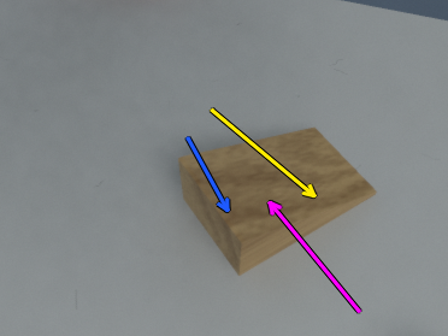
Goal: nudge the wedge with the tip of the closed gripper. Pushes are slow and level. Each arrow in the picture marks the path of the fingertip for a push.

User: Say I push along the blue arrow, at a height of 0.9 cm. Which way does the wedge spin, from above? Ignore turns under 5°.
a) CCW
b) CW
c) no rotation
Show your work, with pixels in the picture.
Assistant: The push goes from (188, 138) to (227, 210).
In the picture, it goes mostly down.
The center of mass is at (262, 194).
The push's line passes left of the center of mass.
Pushing down, left of the center of mass, turns it counterclockwise.
Answer: a
